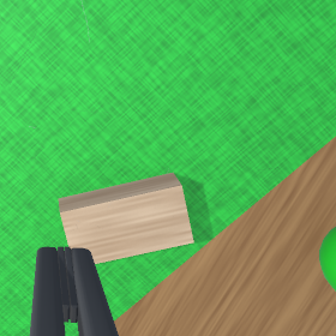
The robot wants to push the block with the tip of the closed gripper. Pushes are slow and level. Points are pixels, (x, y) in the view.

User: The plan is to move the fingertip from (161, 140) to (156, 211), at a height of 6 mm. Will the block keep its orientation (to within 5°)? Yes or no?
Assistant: No
